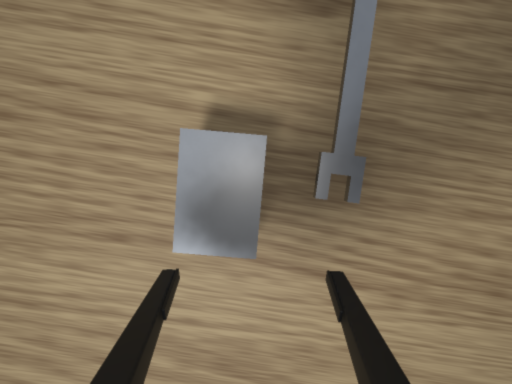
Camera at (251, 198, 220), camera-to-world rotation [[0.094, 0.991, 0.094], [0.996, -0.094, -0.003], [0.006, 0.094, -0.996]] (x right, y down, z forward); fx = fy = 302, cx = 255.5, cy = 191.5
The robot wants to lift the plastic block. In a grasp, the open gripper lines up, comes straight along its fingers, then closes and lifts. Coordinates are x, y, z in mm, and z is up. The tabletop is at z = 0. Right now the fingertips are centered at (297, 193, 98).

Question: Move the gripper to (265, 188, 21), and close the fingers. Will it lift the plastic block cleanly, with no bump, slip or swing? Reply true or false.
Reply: false
